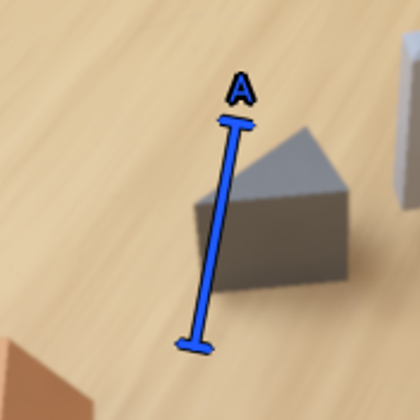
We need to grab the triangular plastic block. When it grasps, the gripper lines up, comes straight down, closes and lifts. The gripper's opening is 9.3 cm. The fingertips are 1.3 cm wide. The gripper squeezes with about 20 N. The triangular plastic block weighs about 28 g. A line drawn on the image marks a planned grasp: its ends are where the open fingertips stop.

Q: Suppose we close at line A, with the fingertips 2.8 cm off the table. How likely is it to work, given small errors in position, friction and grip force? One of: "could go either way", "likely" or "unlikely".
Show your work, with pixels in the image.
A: Open fingertips: [194, 346] and [236, 122]
Way in: clear.
The fingers overlap it by 1.7 cm from their tips.
Width at the pads: 1.3 cm
Once gripped, the pads press on it about 20° from head-on.
Weight: about 28 g
Center of mass: [285, 219], 2.3 cm horizontally from the middle of where it's gripped
The pads can hold that.
Answer: likely
